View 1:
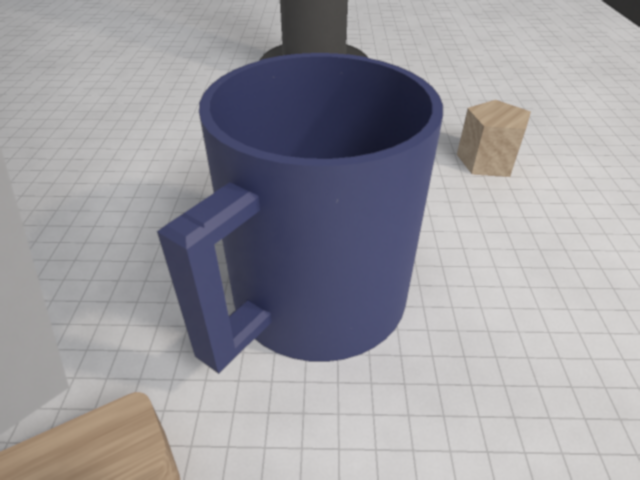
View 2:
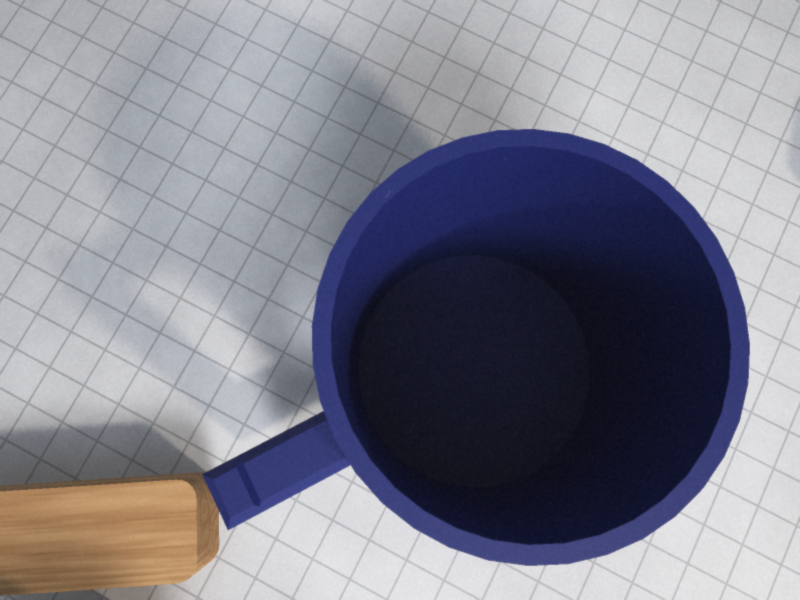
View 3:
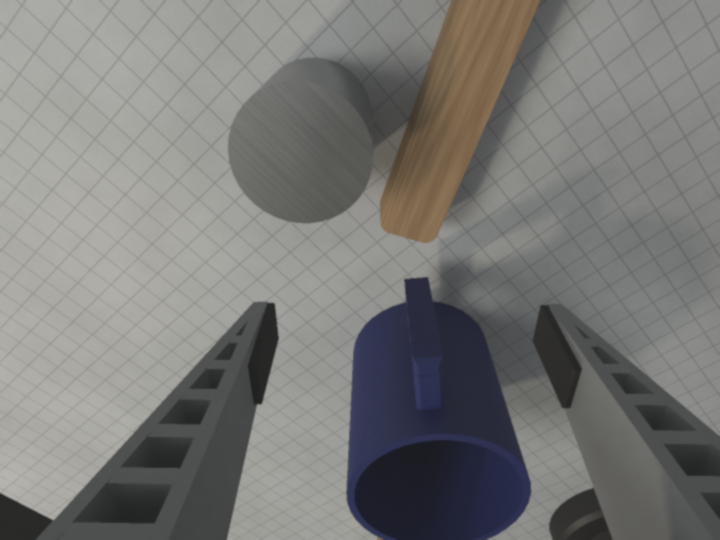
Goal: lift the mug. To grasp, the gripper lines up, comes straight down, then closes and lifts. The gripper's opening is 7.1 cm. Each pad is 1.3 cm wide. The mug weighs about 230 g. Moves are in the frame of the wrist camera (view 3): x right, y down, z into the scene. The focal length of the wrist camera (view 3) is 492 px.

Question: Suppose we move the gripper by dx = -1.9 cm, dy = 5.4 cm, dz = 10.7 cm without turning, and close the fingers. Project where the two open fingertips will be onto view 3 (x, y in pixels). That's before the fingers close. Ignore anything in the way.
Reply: (275, 407) and (420, 409)

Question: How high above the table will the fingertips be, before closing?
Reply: 5.5 cm

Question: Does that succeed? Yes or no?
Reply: Yes

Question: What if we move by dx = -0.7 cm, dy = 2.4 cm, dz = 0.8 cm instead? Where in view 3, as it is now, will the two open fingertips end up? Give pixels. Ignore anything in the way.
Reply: (257, 398) and (501, 400)

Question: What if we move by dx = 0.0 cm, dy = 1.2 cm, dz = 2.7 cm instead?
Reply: (291, 347) and (506, 350)
